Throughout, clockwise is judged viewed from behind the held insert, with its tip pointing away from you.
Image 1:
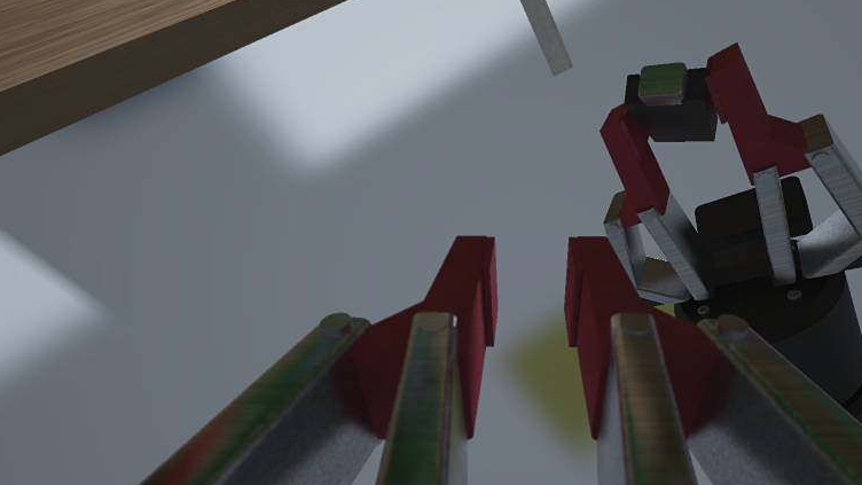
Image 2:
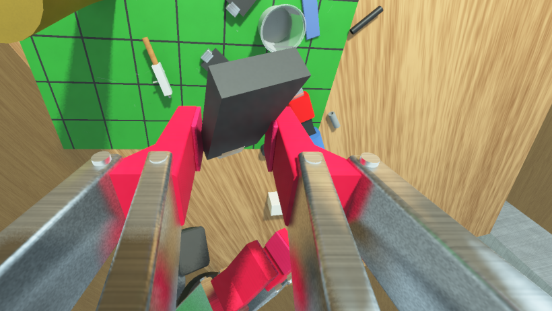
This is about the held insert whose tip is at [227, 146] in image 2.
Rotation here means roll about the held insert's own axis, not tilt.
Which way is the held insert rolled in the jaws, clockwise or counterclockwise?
Counterclockwise
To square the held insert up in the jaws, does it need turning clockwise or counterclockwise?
Clockwise
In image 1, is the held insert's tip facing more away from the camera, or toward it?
Toward
